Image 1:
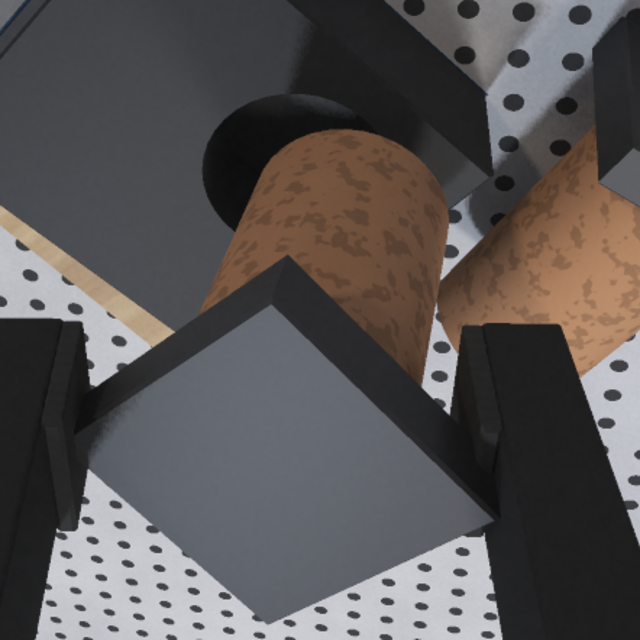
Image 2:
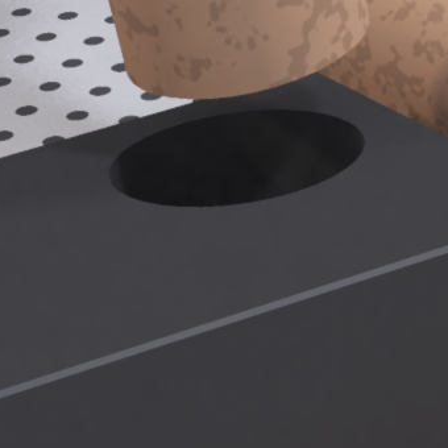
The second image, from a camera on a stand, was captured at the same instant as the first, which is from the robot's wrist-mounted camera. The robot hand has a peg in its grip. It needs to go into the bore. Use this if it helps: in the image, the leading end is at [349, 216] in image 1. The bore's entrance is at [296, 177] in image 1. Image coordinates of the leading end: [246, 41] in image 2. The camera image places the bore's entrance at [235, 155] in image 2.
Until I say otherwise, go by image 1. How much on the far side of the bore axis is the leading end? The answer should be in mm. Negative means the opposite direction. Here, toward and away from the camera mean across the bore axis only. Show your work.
Image 1: leading end at [349, 216], bore at [296, 177]
Image 2: leading end at [246, 41], bore at [235, 155]
Let g be the gap along the axis, d the offset away from image 1's camera, and s the offset to the right in image 1
s ≈ 8.9 mm
In image 1 it looks 4.6 mm out along the axis: 0.55 g + 0.84 d - 0.04 s = 4.6
In image 2 it looks 13.5 mm out along the axis: 0.94 g - 0.17 d + 0.31 s = 13.5
Solving: g = 11.2 mm, d = -1.4 mm
Answer: -1.4
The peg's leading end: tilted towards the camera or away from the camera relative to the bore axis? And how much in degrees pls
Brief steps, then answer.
If it were straight, the peg would be seen about 35° from end-on
It's seen about 34° from end-on
Its back end leans 35 - 34 = 1° towards the camera, so its leading end points away from the camera
Answer: away, 1°
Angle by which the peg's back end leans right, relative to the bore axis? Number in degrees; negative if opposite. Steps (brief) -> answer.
Leading end at [349, 216]
50 mm back along its center line: [280, 442]
If it were straight, that would be at [331, 458]
The difference has a component of 52.1 px left
At about 8.53 px/mm, that's 52.1 / 8.53 = 6.1 mm
Its back end leans asin(6.1 / 50) = 7° that way, so its leading end points right
Answer: -7
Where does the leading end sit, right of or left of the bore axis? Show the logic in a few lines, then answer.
Leading end at [349, 216], bore at [296, 177]
Gap along the axis ≈ 11.2 mm
Pushed straight in, it lands at [352, 176]
Its miss has a component of 55.7 px right
Scale that way ≈ 6.23 px/mm
Offset = 55.7 / 6.23 = 8.9 mm
Answer: right
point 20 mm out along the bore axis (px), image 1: [285, 251]
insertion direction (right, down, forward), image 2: [0.15, 0.88, 0.44]
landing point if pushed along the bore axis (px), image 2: [257, 128]
